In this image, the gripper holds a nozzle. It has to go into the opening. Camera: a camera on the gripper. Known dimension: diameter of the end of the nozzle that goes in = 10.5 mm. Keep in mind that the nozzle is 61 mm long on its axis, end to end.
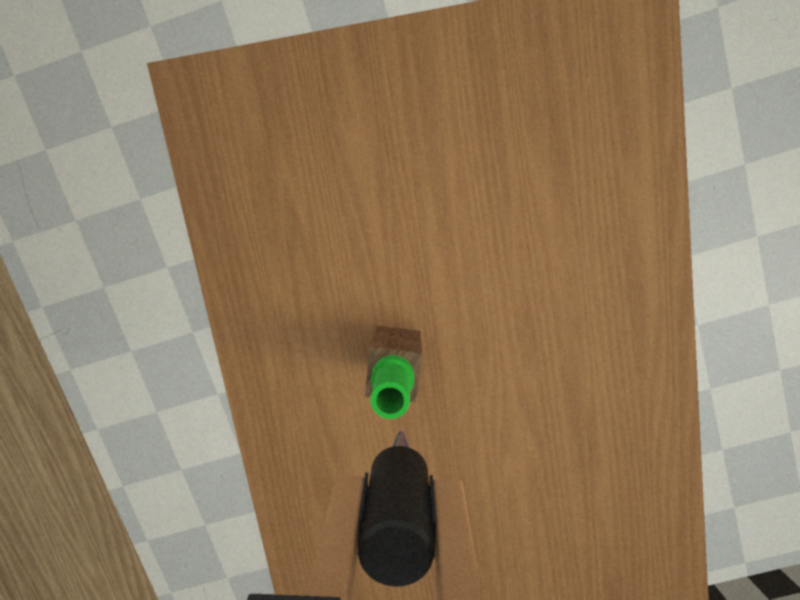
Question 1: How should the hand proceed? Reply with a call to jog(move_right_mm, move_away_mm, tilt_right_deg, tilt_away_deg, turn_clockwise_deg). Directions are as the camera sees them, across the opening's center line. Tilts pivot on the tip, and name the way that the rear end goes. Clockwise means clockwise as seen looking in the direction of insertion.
jog(-5.4, 0.4, 0, 0, 0)
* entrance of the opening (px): (390, 400)
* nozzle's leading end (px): (401, 433)
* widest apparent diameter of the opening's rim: 28 px
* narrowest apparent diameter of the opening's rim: 26 px
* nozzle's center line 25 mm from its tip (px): (399, 471)
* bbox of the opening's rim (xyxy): [376, 387, 404, 414]
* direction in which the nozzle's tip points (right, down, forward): [0.02, -0.18, 0.98]
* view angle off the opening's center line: 23 deg
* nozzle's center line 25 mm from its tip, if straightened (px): (399, 471)
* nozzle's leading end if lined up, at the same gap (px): (386, 433)
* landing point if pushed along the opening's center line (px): (402, 400)
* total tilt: 0 deg
